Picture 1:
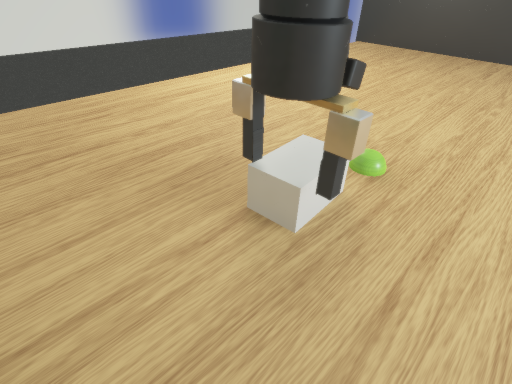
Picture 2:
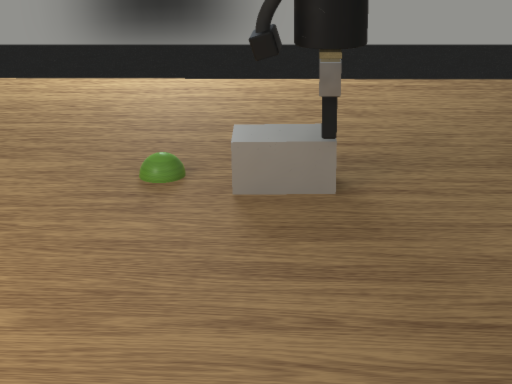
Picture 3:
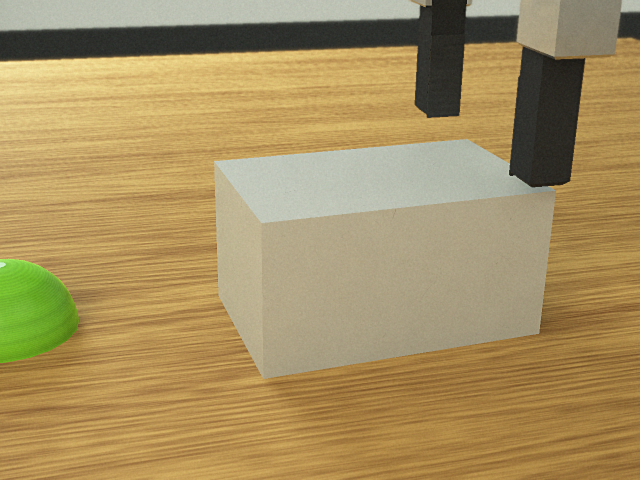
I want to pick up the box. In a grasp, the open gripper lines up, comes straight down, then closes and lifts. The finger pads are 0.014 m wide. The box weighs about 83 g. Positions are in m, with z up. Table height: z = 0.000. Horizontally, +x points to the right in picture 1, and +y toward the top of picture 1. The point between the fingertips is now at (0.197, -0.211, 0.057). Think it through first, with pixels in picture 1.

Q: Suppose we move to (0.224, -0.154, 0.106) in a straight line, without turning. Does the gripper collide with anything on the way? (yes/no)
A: Path of the gripper's tip: (286, 174) to (313, 103)
Height above the table: 0.057 m to 0.106 m
Nothing is in the way.
Answer: no
